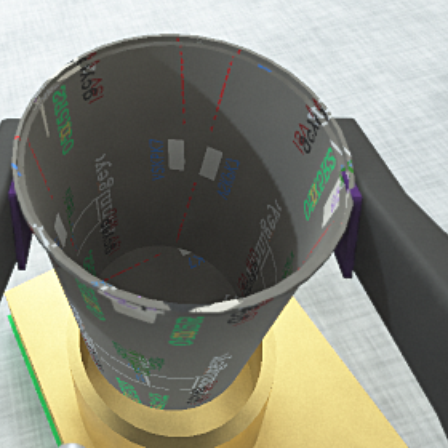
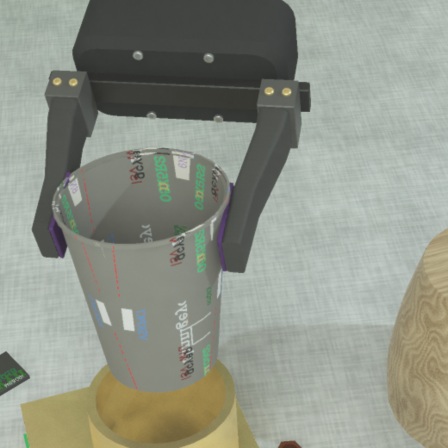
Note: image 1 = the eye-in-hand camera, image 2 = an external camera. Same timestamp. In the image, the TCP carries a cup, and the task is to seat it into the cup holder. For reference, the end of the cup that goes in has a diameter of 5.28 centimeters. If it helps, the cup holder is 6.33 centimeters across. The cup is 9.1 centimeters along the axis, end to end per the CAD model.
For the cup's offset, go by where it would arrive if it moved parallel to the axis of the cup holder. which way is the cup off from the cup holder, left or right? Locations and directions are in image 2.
right

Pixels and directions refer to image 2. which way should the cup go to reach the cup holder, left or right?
left

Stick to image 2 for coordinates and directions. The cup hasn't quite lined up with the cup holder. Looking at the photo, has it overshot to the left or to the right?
It has overshot to the right.

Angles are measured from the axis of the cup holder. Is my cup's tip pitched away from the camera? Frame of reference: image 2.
No.

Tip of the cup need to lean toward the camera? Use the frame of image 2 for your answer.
No

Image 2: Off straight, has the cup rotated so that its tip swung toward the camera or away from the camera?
Toward the camera

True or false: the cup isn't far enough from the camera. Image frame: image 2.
False

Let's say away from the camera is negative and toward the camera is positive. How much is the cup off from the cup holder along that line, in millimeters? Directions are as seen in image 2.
-4.3 mm

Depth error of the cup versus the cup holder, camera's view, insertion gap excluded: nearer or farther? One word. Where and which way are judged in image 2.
farther
